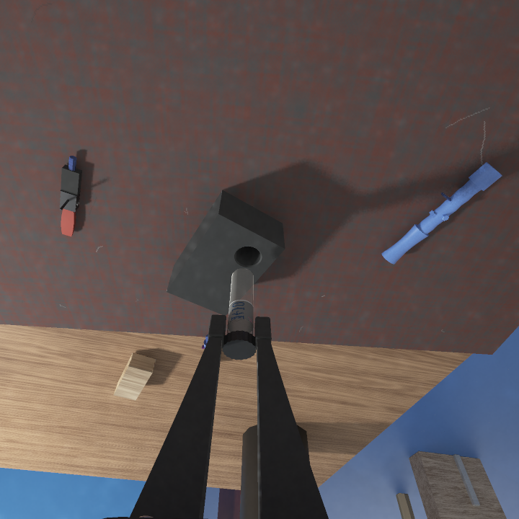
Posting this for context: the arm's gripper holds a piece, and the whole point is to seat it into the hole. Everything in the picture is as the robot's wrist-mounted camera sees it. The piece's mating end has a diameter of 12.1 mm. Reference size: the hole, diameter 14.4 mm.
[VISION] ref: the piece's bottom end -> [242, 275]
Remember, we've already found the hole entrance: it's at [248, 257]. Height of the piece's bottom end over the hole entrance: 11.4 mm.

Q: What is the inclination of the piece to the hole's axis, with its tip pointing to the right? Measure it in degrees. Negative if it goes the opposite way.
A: 0.0
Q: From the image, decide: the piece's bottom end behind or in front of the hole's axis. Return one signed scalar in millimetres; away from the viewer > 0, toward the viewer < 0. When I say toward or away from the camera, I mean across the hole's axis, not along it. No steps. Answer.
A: 4.0
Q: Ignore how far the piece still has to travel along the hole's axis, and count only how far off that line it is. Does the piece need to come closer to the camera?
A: Yes.
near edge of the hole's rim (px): [248, 247]
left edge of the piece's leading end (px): [233, 275]
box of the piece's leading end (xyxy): [233, 268, 252, 282]
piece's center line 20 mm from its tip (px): [241, 302]
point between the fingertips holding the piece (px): [240, 321]
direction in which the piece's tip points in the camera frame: [0.00, -0.65, 0.76]
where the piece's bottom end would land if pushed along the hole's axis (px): [243, 262]
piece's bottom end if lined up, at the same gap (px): [247, 270]
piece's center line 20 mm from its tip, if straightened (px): [241, 302]
